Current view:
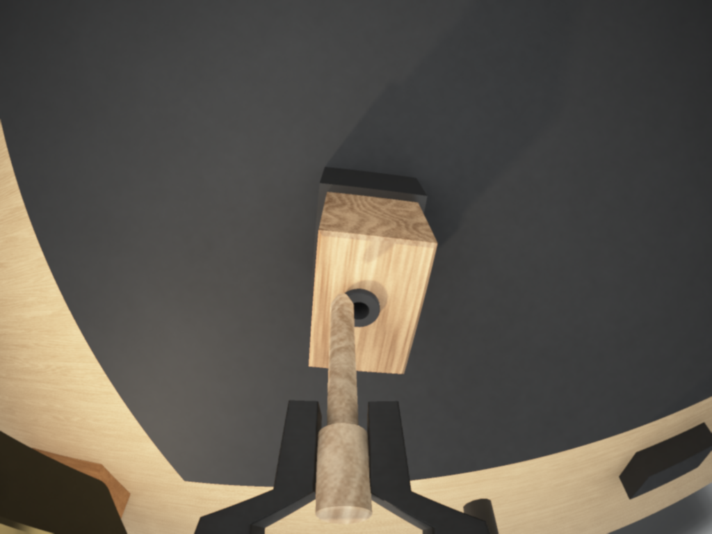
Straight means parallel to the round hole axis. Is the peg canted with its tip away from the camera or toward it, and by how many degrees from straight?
Tip toward the camera, 5°
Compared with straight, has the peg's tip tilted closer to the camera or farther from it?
Closer to the camera.
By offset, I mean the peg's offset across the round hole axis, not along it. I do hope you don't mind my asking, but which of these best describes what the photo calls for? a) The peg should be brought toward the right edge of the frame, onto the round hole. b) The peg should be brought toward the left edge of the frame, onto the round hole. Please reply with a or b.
a
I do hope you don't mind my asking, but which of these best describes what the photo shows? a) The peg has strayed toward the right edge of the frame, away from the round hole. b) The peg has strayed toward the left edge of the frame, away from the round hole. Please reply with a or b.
b
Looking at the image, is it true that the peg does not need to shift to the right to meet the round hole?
No
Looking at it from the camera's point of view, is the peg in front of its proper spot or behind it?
front
